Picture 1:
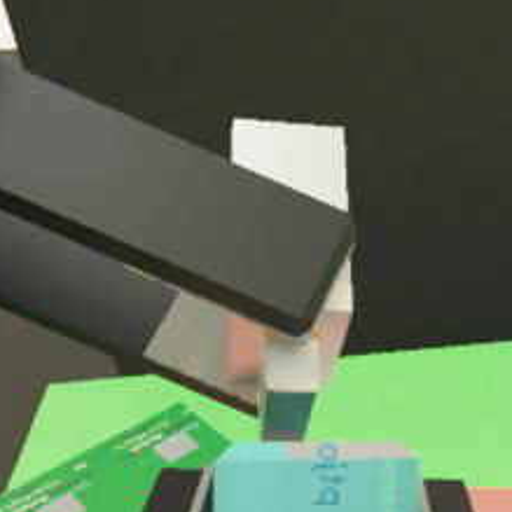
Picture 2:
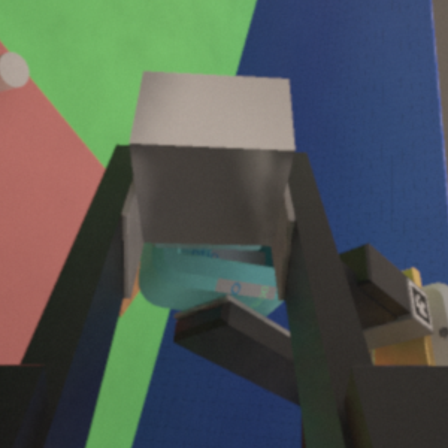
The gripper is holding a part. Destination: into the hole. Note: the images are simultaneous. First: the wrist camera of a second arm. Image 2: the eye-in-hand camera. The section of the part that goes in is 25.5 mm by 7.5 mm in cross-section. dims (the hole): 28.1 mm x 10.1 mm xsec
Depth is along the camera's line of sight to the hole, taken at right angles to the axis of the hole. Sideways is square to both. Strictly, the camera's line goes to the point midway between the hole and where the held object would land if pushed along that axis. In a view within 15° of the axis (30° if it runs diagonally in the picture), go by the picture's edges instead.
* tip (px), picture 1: (286, 421)
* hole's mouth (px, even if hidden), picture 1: (305, 446)
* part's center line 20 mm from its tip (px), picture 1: (284, 309)
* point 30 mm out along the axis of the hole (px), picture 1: (303, 246)
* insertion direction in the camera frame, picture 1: [0.02, 1.00, -0.09]
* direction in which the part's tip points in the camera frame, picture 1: [0.06, 0.93, -0.38]
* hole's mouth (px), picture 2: (234, 241)
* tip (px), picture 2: (208, 235)
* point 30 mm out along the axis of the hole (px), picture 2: (282, 181)
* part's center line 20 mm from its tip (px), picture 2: (211, 190)
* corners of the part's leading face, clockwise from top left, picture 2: (161, 221), (256, 224), (257, 250), (158, 247)
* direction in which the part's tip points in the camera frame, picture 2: [-0.11, 0.67, 0.73]
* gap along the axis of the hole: 4.2 mm
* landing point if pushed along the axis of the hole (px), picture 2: (203, 243)
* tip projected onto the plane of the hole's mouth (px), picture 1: (286, 448)

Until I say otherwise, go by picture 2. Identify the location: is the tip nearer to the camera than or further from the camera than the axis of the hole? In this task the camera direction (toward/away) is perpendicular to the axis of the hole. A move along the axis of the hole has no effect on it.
nearer

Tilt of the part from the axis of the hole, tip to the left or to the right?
right

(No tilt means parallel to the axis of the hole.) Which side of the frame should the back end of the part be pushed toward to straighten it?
Right

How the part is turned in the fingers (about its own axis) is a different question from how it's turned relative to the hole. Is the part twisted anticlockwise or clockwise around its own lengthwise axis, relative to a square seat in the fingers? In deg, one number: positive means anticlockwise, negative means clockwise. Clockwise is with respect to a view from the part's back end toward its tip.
0

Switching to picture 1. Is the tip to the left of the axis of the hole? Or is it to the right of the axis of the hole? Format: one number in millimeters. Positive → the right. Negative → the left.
-2.8

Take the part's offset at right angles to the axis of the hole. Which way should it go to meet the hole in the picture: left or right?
Right
